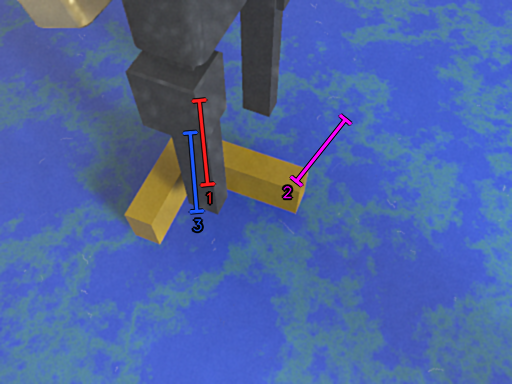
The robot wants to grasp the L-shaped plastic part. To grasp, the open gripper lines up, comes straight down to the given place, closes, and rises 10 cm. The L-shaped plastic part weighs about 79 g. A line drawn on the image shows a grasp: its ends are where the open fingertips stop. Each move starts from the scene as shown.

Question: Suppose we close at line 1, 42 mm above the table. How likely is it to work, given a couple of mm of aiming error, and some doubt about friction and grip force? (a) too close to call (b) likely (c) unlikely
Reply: c

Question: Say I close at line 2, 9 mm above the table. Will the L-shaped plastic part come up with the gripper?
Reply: No.
